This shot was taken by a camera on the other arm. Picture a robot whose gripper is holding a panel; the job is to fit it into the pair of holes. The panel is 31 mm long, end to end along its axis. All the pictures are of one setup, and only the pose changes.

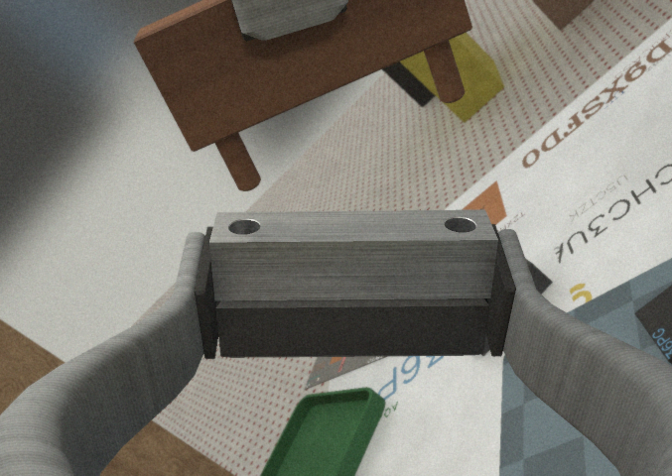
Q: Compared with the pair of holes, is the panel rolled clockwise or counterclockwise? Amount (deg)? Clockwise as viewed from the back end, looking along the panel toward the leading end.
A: counterclockwise, 8°
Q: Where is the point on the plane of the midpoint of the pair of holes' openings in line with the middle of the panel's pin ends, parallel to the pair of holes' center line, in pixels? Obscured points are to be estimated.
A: (350,212)

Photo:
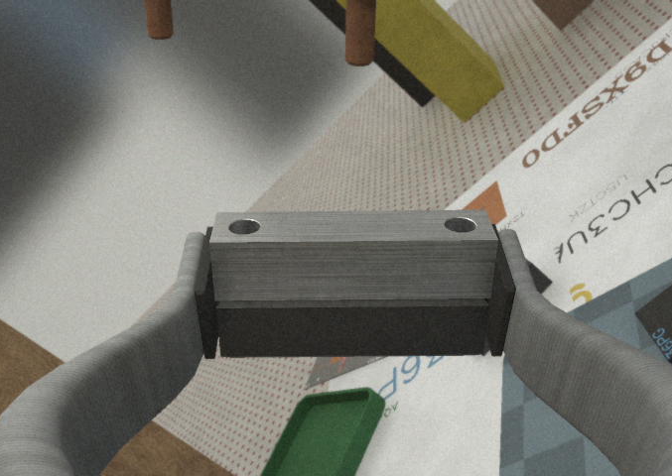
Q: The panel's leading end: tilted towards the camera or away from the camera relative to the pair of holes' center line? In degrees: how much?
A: towards, 3°
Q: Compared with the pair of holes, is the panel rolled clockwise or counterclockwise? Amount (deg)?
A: clockwise, 27°
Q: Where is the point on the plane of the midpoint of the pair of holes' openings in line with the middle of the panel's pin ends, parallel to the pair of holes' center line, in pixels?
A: (262,209)

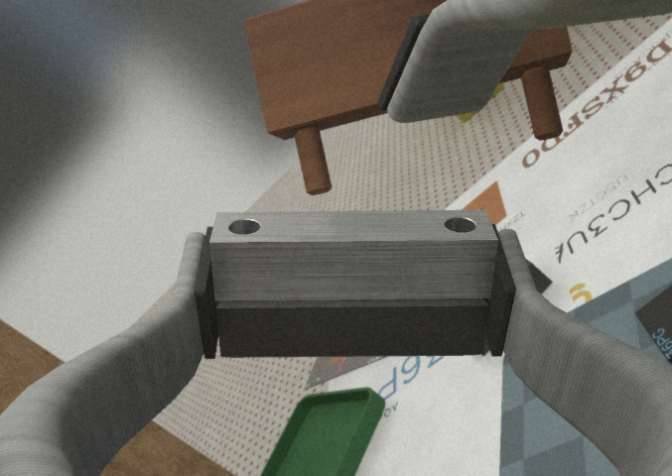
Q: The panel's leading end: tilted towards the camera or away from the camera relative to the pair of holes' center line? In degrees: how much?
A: towards, 31°
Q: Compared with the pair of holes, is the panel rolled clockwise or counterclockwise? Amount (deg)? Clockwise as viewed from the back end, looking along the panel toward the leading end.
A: clockwise, 10°
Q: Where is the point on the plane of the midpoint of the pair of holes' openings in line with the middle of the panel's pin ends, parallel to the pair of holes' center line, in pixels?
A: (425,235)

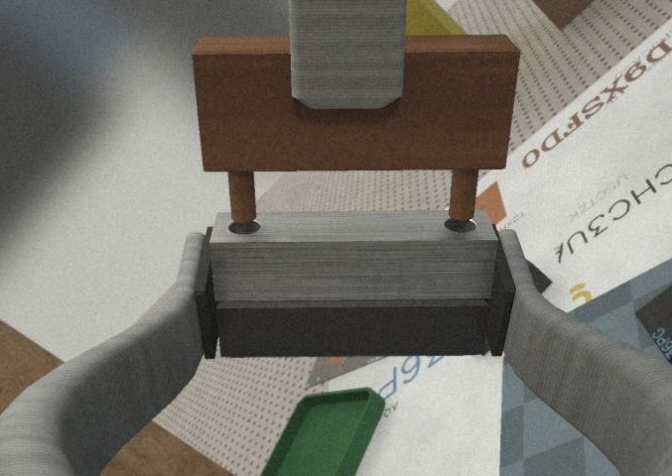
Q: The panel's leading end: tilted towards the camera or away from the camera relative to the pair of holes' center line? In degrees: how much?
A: 0°
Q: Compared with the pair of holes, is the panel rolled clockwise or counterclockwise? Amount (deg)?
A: 0°
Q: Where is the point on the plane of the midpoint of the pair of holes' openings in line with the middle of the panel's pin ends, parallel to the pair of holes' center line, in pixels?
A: (352,225)

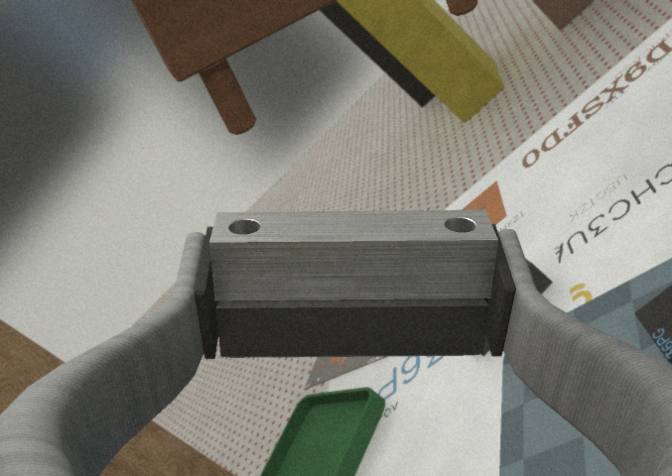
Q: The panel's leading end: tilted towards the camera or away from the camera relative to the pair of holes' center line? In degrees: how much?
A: away, 1°
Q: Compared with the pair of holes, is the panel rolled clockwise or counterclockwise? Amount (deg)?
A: counterclockwise, 20°
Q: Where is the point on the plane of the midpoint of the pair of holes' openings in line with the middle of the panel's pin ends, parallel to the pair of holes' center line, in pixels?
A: (354,242)

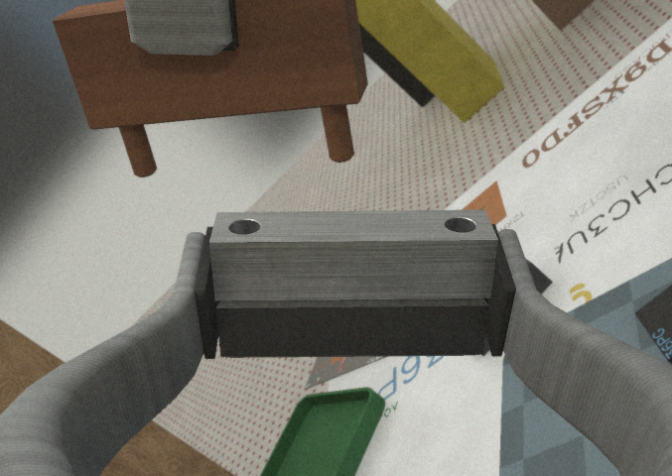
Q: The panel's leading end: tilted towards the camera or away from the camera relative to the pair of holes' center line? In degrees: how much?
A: towards, 1°
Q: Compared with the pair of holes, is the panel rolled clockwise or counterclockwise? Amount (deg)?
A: clockwise, 12°
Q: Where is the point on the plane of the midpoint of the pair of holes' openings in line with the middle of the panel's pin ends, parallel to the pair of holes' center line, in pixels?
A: (243,204)

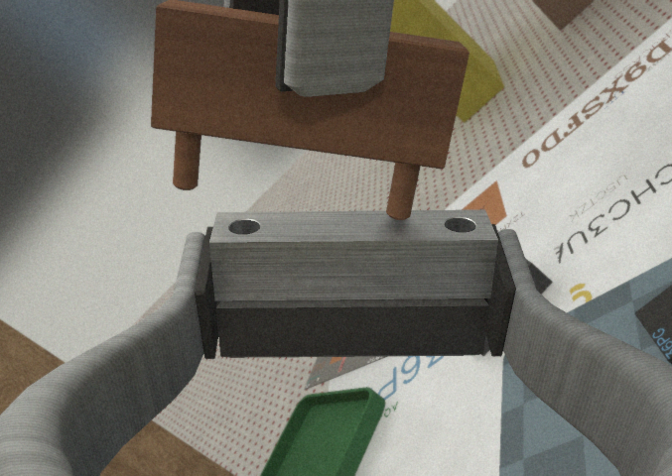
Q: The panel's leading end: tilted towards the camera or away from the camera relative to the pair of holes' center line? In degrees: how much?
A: towards, 6°
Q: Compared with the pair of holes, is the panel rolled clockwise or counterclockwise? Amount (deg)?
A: clockwise, 2°
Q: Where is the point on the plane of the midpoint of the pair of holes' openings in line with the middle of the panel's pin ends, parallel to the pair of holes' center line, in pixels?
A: (292,218)

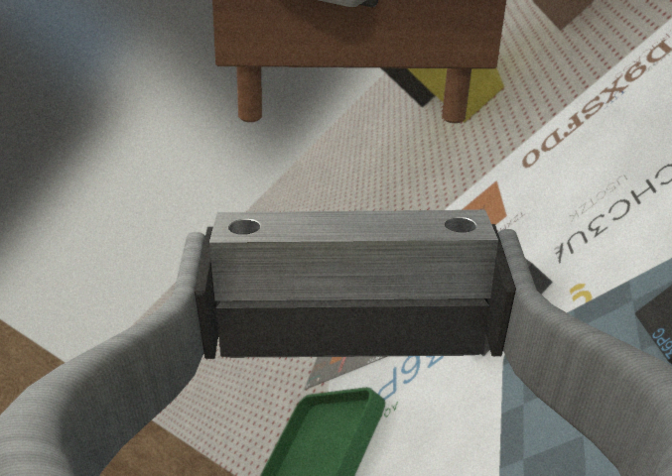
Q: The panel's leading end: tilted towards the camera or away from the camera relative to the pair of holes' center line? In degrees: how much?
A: towards, 1°
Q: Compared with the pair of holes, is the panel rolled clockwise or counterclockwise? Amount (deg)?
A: counterclockwise, 3°
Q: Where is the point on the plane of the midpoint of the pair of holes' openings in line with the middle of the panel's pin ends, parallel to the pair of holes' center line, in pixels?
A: (351,185)
